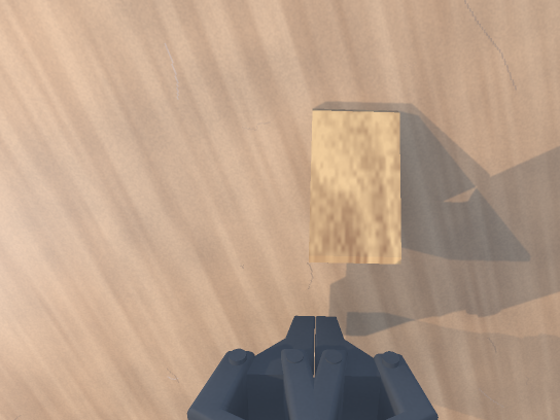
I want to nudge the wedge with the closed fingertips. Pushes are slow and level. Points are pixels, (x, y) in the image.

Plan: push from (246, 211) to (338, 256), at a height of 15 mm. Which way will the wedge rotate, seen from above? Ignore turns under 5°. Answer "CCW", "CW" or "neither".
CCW
